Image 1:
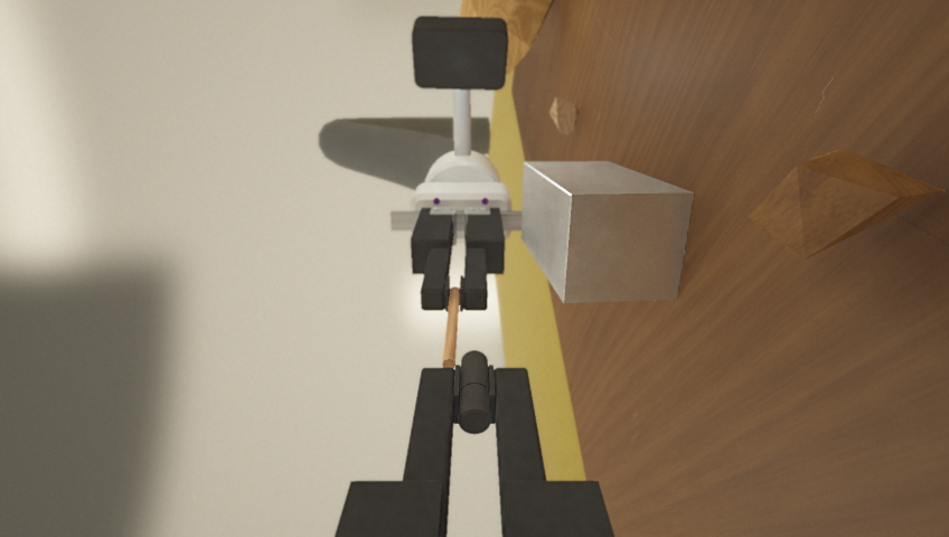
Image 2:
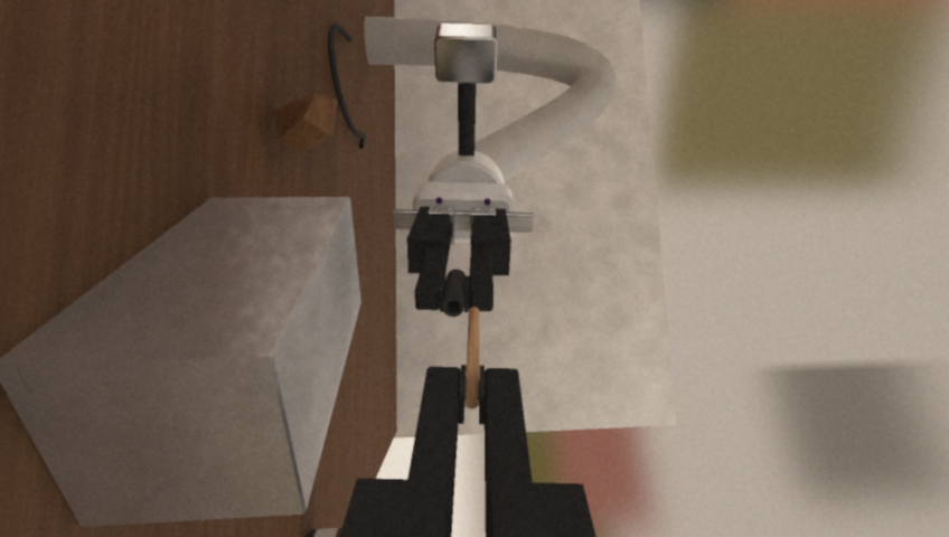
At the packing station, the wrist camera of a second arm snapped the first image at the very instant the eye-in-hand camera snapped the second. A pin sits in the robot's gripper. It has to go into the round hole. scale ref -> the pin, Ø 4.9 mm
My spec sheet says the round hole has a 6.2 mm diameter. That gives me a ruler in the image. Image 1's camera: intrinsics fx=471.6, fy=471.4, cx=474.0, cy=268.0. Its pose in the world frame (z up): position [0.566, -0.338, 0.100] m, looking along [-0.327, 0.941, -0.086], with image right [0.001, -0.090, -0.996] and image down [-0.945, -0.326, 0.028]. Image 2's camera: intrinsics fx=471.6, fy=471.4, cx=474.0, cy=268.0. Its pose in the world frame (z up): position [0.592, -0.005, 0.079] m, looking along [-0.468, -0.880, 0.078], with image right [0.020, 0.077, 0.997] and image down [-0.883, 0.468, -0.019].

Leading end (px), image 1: (448, 364)
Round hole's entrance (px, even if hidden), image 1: (474, 361)
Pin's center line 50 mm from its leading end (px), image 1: (454, 302)
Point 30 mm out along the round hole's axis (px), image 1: (474, 321)
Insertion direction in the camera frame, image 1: [0.00, 0.40, -0.92]
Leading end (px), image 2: (474, 311)
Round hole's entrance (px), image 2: (453, 307)
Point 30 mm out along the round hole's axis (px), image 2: (449, 343)
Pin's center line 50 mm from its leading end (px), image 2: (472, 379)
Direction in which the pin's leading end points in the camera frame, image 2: [0.01, -0.40, 0.92]
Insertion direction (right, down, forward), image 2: [0.01, -0.40, 0.92]
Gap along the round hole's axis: 1 mm
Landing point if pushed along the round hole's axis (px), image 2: (474, 311)
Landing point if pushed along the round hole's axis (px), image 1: (448, 365)
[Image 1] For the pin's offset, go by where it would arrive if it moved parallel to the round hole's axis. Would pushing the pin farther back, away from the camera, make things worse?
Yes
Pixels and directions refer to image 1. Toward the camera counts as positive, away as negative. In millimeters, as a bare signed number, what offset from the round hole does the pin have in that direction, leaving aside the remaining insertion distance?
-2
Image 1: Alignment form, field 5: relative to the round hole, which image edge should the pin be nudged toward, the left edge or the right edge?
Right edge
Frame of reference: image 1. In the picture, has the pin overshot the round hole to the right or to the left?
It has overshot to the left.
